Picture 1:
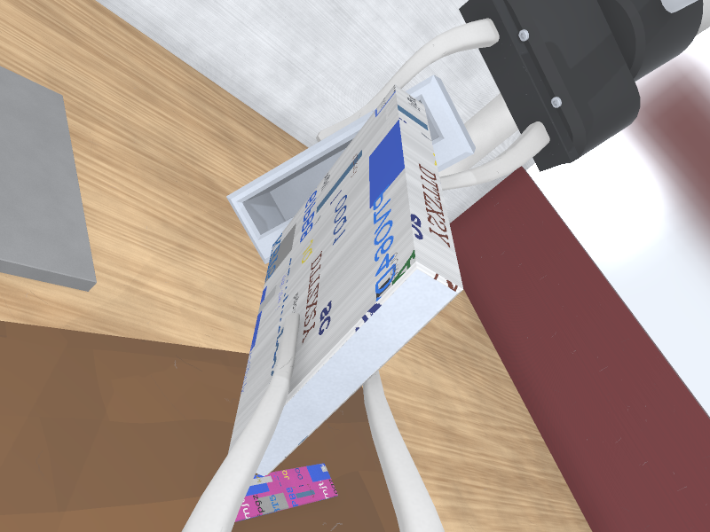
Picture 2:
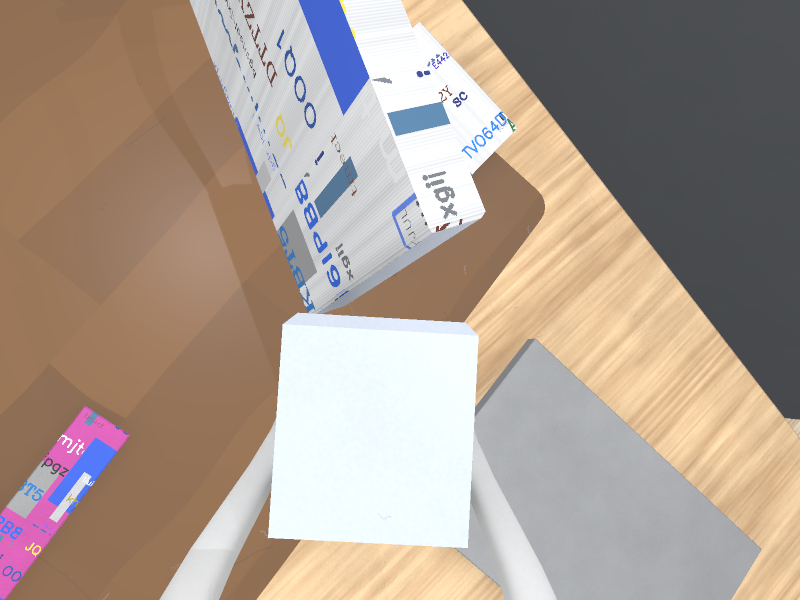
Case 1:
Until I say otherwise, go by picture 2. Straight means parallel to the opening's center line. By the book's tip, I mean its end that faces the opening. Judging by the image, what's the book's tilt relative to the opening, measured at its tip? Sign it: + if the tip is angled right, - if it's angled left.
24°

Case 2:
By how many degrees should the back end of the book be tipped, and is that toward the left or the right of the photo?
24°, toward the right.

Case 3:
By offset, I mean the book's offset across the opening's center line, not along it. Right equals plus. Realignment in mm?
4.2 mm

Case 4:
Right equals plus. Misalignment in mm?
-4.2 mm

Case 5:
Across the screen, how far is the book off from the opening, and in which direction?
4.2 mm to the left

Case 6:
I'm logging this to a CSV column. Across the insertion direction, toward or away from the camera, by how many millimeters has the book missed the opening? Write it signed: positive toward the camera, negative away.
4.2
